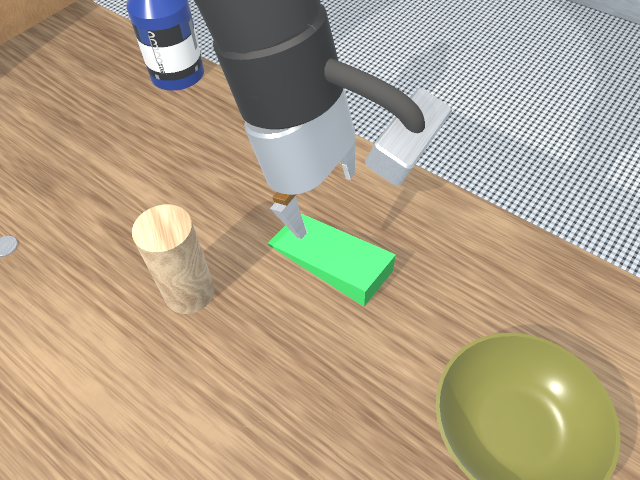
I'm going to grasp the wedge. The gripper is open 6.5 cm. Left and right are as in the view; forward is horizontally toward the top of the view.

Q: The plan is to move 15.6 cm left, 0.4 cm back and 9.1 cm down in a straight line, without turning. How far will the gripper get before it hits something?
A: About 7.6 cm
